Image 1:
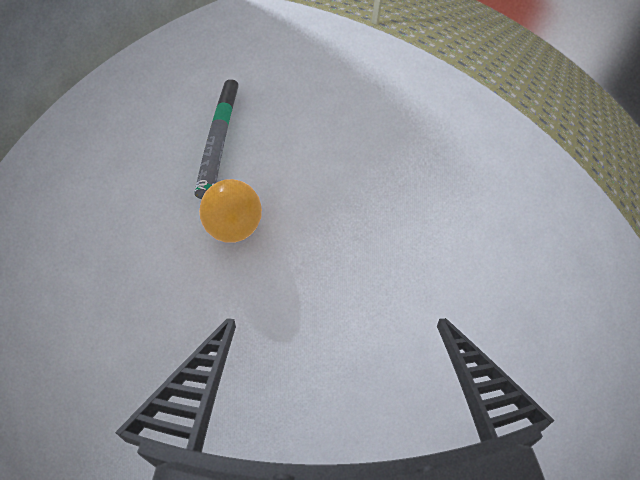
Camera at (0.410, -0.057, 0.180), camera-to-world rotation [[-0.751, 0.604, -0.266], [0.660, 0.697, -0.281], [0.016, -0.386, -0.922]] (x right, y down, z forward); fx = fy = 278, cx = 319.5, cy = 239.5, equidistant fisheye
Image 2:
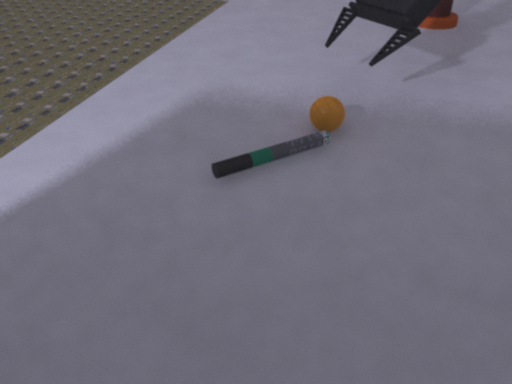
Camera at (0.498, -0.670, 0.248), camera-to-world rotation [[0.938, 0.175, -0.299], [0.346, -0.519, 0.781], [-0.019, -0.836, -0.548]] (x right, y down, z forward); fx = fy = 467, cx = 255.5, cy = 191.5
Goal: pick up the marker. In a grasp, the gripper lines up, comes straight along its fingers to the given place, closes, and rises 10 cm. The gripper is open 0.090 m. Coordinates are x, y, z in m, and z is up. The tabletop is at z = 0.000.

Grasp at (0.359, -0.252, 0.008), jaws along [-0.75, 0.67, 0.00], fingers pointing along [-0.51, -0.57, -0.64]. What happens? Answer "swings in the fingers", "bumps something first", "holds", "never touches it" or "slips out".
holds
